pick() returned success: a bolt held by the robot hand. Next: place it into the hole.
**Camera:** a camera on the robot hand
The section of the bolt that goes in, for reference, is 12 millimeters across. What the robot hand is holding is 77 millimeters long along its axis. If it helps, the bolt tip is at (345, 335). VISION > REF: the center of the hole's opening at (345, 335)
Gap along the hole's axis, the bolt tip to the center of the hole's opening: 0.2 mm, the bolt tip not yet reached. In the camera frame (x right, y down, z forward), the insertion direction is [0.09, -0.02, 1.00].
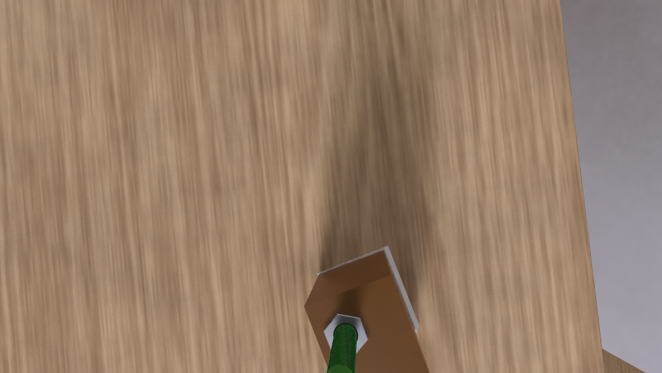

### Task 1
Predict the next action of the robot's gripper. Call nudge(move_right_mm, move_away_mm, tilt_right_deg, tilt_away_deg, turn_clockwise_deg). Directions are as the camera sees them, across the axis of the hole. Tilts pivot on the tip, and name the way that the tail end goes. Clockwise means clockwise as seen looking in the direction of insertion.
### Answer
nudge(0.0, 0.1, 0, 1, 0)

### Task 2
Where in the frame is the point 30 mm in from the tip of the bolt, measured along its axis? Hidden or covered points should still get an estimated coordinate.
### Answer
(341, 366)

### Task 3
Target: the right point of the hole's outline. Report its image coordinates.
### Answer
(358, 337)

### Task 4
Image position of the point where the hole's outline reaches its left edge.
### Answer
(333, 333)

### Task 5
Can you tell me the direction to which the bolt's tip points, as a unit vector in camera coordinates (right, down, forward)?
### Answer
[0.10, 0.00, 1.00]

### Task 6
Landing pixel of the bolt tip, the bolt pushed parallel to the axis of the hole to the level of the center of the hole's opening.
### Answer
(345, 335)

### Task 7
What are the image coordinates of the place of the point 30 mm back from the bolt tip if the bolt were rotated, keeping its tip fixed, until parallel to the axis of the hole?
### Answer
(342, 367)
